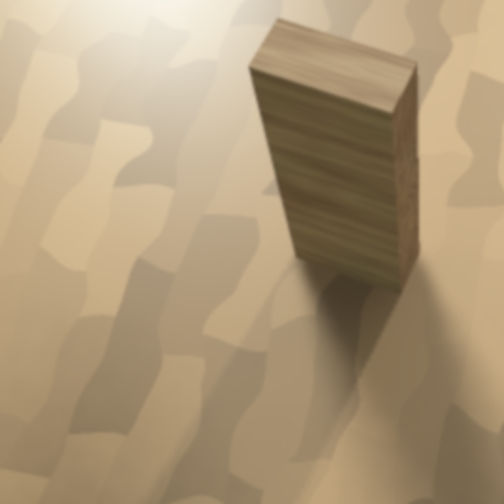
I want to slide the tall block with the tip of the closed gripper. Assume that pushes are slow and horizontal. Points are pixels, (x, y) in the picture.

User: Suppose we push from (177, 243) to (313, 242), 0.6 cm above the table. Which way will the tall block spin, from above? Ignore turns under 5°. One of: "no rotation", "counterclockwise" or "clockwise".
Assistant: no rotation
